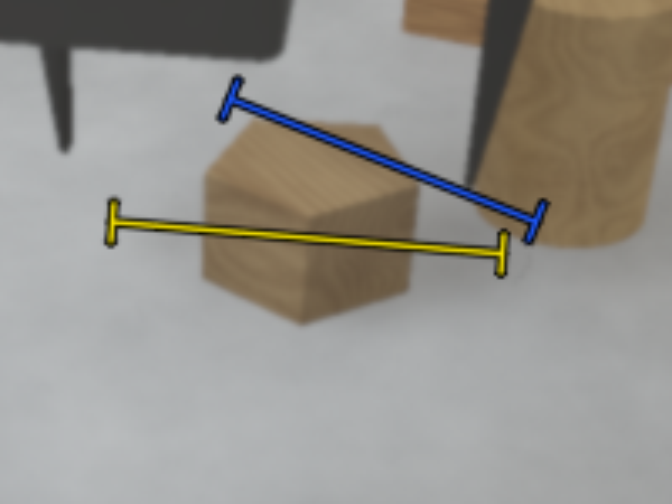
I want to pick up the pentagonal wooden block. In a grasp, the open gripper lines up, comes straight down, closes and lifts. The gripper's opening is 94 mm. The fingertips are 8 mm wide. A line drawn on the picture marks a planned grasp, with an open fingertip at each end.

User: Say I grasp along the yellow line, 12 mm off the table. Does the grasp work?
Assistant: Yes
